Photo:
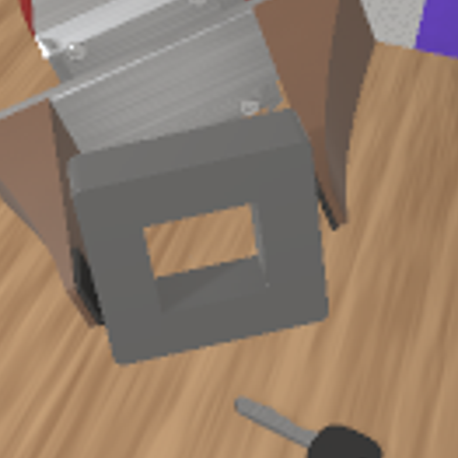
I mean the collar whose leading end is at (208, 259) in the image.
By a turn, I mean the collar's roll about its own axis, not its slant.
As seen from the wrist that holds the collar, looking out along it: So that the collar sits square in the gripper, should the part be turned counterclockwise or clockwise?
clockwise
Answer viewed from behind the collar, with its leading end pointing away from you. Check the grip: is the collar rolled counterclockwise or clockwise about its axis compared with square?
counterclockwise
